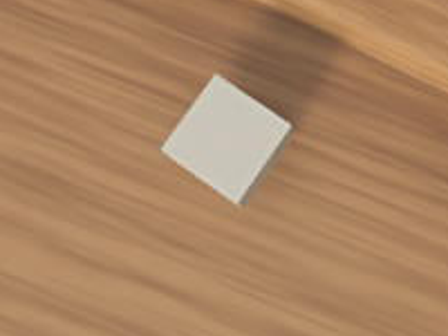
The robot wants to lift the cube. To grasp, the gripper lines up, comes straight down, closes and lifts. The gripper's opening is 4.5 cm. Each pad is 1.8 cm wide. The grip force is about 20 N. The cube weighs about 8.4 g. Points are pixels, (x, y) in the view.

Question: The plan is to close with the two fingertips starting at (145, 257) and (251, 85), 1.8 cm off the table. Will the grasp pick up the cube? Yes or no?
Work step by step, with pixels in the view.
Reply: Way in: clear.
The fingers overlap it by 0.3 cm from their tips.
Width at the pads: 2.1 cm
Once gripped, the pads press on it head-on.
Weight: about 8.4 g
Center of mass: (230, 144), 0.3 cm horizontally from the middle of where it's gripped
The pads can hold that.
Answer: Yes
